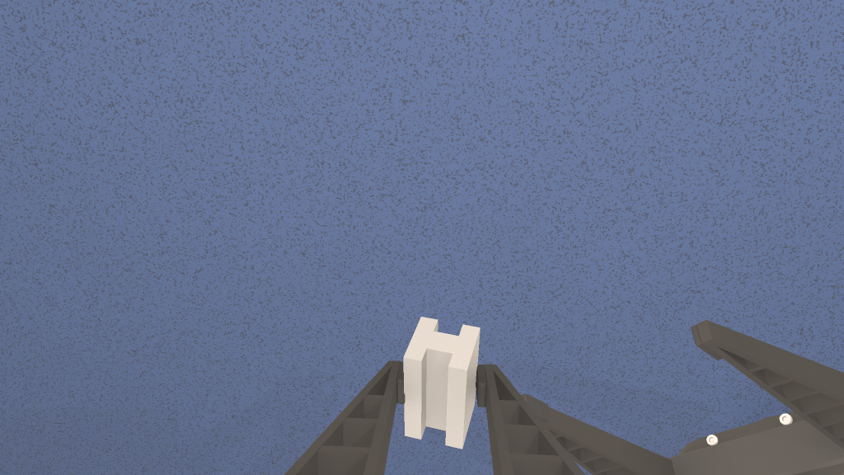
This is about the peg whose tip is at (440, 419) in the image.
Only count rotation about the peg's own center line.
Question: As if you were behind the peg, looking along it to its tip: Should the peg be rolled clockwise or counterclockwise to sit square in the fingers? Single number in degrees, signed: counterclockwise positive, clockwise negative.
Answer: 13
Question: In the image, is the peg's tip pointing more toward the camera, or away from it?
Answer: Away
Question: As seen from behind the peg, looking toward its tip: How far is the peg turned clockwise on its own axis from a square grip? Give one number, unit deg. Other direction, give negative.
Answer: 13
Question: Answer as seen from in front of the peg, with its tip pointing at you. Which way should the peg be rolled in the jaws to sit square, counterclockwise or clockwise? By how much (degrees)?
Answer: Clockwise, 13°
